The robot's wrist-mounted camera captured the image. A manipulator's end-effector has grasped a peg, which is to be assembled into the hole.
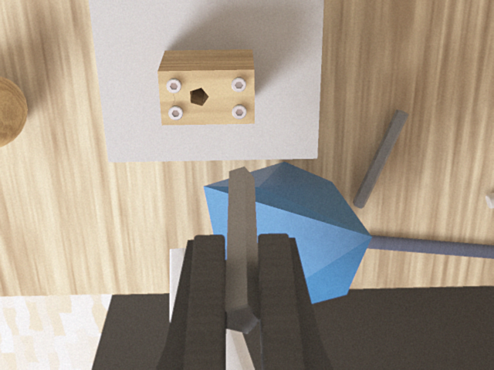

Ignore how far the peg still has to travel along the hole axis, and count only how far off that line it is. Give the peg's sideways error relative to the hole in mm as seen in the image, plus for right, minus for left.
+14.0 mm
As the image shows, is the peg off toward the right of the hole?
Yes
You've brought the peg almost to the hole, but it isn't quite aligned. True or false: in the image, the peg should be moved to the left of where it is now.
True
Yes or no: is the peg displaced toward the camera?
Yes
